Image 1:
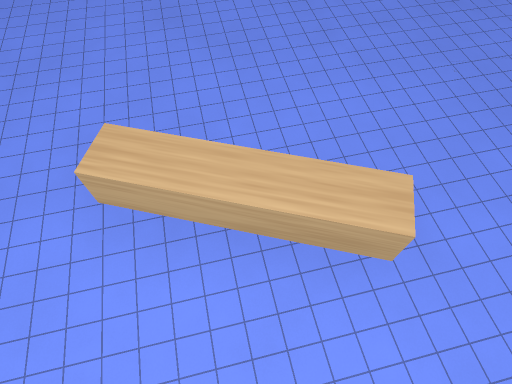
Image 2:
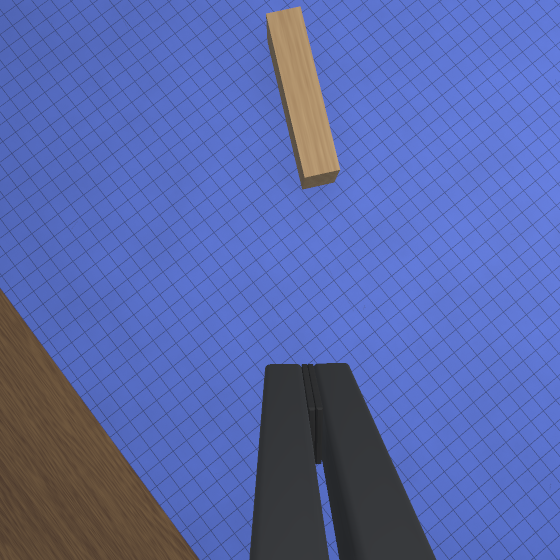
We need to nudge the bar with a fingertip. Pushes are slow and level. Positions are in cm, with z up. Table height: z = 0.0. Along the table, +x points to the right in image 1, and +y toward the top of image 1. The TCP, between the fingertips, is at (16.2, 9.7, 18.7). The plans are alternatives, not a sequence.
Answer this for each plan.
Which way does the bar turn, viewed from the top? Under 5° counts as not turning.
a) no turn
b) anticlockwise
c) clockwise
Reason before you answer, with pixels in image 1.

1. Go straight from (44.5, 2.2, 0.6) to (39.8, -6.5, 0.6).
Center of mass: (243, 190)
Path: (362, 150) to (297, 289)
Looking along the push, its line passes 4.9 cm left of the center of mass.
Pushing on the left turns it clockwise.
Answer: c

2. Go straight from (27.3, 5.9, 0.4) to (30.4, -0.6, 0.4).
Center of mass: (243, 190)
Path: (106, 111) to (133, 189)
Looking along the push, its line passes 5.6 cm right of the center of mass.
Pushing on the right turns it counterclockwise.
Answer: b

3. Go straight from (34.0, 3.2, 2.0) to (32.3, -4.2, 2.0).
Center of mass: (243, 190)
Path: (194, 123) to (147, 234)
Looking along the push, its line passes 4.0 cm right of the center of mass.
Pushing on the right turns it counterclockwise.
Answer: b

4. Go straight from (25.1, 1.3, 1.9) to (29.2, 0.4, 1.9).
Center of mass: (243, 190)
Path: (40, 149) to (106, 161)
The line of the push goes through the center of mass.
That leaves almost no lever to turn it.
Answer: a

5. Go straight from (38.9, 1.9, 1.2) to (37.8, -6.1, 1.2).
Center of mass: (243, 190)
Path: (274, 149) to (257, 276)
Looking along the push, its line passes 1.4 cm left of the center of mass.
Pushing on the left turns it clockwise.
Answer: c

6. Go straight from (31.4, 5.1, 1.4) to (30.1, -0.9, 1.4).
Center of mass: (243, 190)
Path: (160, 109) to (120, 185)
Looking along the push, its line passes 6.9 cm right of the center of mass.
Pushing on the right turns it counterclockwise.
Answer: b
